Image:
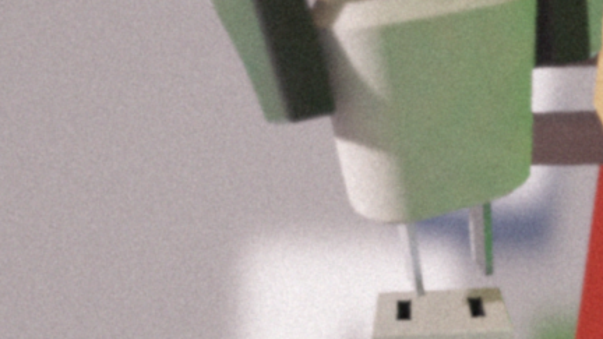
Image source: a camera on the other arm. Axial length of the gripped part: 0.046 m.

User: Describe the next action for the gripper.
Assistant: Tilt the gripped part's tail end 4.3° to the right and 13.3° away from the viewer, pivoting on its leading end. Twist it 16.4° clockwise, as seen from its tail end. Move the gripped part 1.8 mm to the left and 3.5 mm toward the viewer. Then push it straight in.
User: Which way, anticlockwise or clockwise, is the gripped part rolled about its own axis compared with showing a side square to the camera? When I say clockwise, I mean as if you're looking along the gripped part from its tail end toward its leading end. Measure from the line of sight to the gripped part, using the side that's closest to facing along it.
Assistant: anticlockwise
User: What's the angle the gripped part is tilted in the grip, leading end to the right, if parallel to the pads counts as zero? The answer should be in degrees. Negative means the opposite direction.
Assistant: 0.0
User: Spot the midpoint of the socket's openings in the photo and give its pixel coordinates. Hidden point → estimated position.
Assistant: (440, 308)
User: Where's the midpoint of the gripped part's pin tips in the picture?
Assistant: (449, 277)
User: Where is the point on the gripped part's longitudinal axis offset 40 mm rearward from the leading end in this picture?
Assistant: (424, 33)
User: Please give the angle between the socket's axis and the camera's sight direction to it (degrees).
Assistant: 60.8°
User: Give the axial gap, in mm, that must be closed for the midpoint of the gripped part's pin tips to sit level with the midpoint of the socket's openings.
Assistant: 4.4 mm
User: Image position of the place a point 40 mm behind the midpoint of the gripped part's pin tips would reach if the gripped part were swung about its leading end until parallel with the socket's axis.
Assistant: (447, 24)
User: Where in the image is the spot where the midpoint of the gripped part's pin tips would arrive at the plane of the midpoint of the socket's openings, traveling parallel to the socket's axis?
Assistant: (450, 298)
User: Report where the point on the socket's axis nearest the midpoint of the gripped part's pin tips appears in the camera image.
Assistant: (439, 286)
